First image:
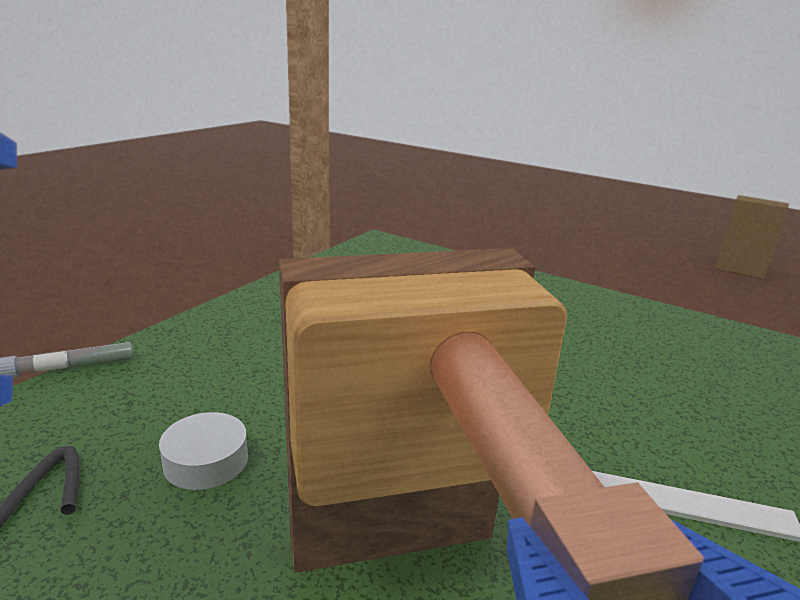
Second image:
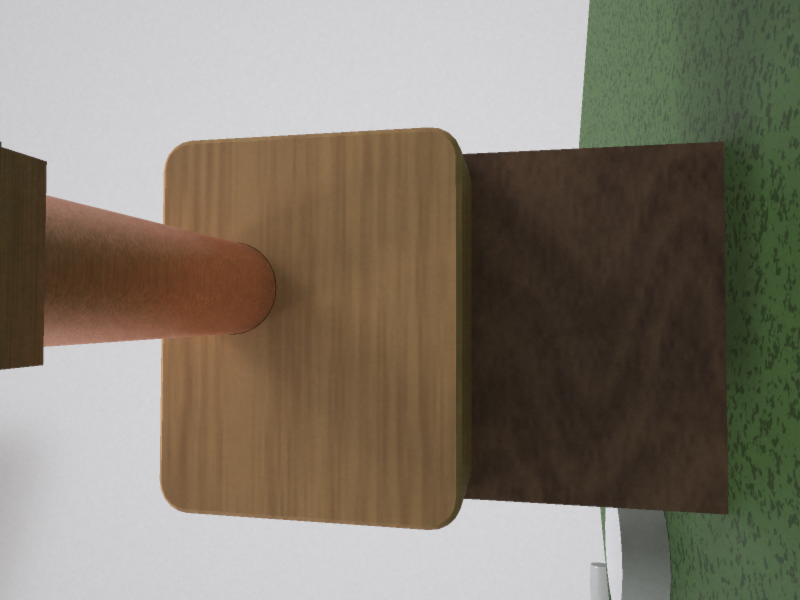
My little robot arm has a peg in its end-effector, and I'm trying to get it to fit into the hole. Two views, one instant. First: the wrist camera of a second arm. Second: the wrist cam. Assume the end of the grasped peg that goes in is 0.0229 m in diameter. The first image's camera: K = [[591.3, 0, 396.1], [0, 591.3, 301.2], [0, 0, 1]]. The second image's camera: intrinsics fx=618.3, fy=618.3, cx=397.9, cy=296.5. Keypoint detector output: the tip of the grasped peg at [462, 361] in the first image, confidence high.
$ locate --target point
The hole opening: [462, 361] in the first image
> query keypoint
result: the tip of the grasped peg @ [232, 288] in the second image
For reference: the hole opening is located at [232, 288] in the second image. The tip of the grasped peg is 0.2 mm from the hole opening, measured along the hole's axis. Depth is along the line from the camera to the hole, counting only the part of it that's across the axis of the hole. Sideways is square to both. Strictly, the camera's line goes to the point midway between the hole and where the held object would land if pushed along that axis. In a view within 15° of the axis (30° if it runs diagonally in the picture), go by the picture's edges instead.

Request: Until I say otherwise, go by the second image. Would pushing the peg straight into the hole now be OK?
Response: Yes. It's lined up and straight, so guide it straight in.
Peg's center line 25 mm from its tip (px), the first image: [490, 403]
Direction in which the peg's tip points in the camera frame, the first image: [-0.25, -0.42, 0.87]
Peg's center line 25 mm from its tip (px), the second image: [178, 283]
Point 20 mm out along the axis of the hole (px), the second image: [191, 284]
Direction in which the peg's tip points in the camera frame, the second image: [0.20, 0.03, 0.98]
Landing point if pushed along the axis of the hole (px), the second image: [233, 288]
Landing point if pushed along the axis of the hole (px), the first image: [462, 361]
